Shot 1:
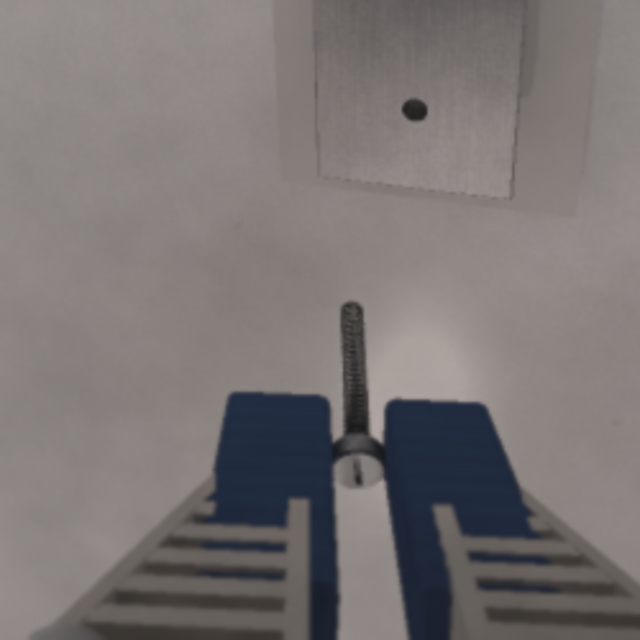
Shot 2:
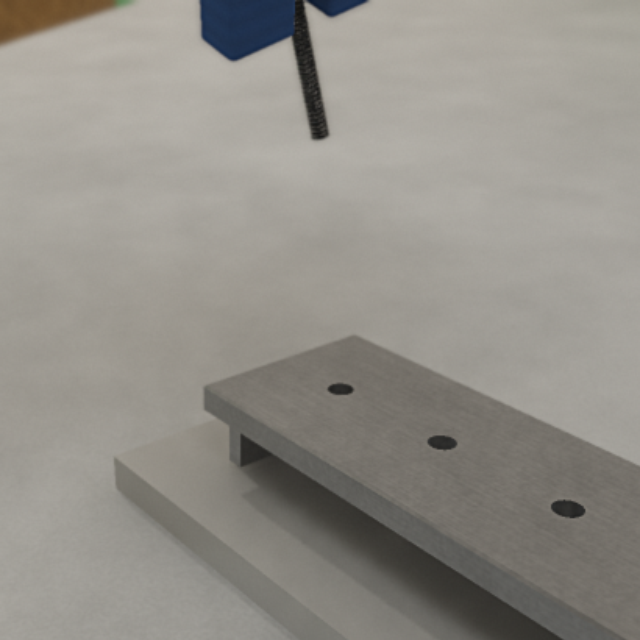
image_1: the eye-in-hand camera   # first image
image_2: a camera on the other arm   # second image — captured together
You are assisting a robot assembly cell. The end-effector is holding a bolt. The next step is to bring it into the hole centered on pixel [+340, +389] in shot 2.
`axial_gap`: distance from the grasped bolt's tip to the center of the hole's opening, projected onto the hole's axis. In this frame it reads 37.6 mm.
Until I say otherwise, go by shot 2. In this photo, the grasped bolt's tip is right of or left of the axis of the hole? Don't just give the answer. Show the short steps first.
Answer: Tip at [320, 137], hole at [340, 389]
Gap along the axis ≈ 37.6 mm
Pushed straight in, it lands at [315, 366]
Its miss has a component of 26.2 px left
Scale that way ≈ 6.27 px/mm
Offset = 26.2 / 6.27 = 4.2 mm
Answer: Left
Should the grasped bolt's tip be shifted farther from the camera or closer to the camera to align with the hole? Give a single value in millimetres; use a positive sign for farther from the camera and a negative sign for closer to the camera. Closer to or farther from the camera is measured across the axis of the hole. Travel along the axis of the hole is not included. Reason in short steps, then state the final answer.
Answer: Shot 2: tip at [320, 137], hole at [340, 389]
Shot 1: tip at [351, 309], hole at [414, 110]
Let g be the gap along the axis, d the offset away from shot 2's camera, and s the offset to the right in shot 2
s ≈ -4.2 mm
In shot 2 it looks 37.1 mm out along the axis: 0.89 g + 0.45 d + 0.01 s = 37.1
In shot 1 it looks 26.0 mm out along the axis: 0.48 g + 0.78 d - 0.41 s = 26.0
Solving: g = 37.7 mm, d = 7.9 mm
Answer: -7.9
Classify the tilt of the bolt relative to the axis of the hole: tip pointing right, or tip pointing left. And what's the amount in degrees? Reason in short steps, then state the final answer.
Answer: Tip at [320, 137]
10 mm back along its center line: [307, 71]
If it were straight, that would be at [322, 67]
The difference has a component of 14.3 px left
At about 7.05 px/mm, that's 14.3 / 7.05 = 2.0 mm
Its back end leans asin(2.0 / 10) = 12° that way, so its tip points right
Answer: 12° right
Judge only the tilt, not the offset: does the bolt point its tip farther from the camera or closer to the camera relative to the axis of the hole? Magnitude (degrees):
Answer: 8° farther
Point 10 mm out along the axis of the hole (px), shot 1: [405, 141]
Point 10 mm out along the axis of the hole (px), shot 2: [342, 330]
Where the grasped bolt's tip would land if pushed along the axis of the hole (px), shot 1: [400, 156]
